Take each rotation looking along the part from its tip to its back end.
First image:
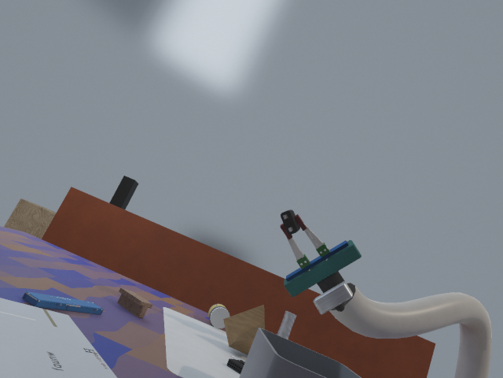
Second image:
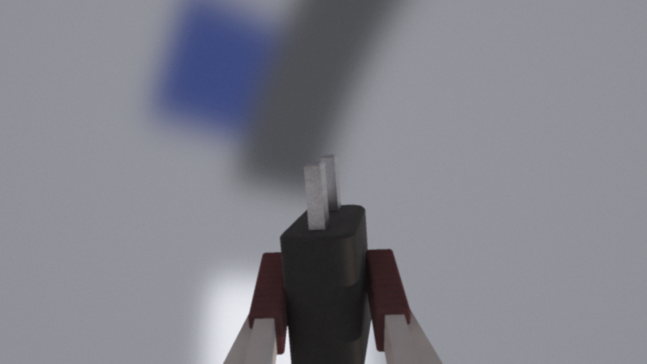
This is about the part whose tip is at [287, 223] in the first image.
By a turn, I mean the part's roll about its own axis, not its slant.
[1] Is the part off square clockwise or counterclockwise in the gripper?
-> clockwise
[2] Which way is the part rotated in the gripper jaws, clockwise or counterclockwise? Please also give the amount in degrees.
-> 10.0° clockwise
